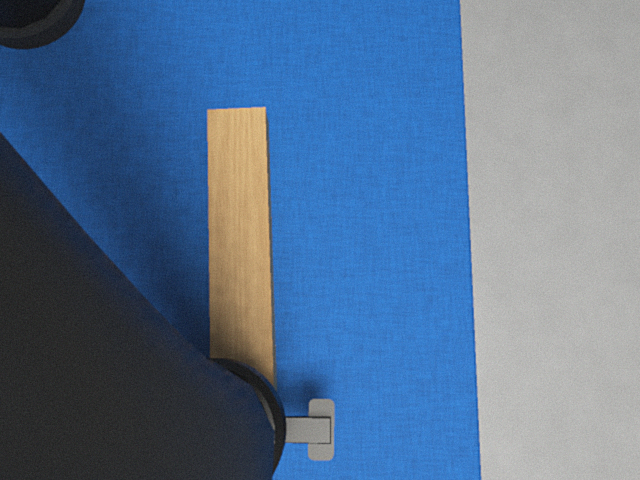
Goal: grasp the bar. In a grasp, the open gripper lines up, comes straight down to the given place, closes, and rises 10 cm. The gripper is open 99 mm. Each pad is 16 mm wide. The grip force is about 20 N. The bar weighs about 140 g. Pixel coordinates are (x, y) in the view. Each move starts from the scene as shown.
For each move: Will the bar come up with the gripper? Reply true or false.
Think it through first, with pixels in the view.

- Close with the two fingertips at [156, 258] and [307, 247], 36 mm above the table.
Way in: clear.
Between the pads: nothing. They close 7 mm short of it.
Answer: false

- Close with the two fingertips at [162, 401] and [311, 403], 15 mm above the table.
Way in: clear.
The fingers overlap it by 14 mm from their tips.
Width at the pads: 39 mm
Once gripped, the pads press on it head-on.
Weight: about 140 g
Center of mass: [242, 252], 98 mm horizontally from the middle of where it's gripped
The pads can hold that.
Answer: true

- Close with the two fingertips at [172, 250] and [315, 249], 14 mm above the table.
Way in: clear.
The fingers overlap it by 15 mm from their tips.
Width at the pads: 40 mm
Once gripped, the pads press on it head-on.
Weight: about 140 g
Center of mass: [242, 252], 2 mm horizontally from the middle of where it's gripped
The pads can hold that.
Answer: true
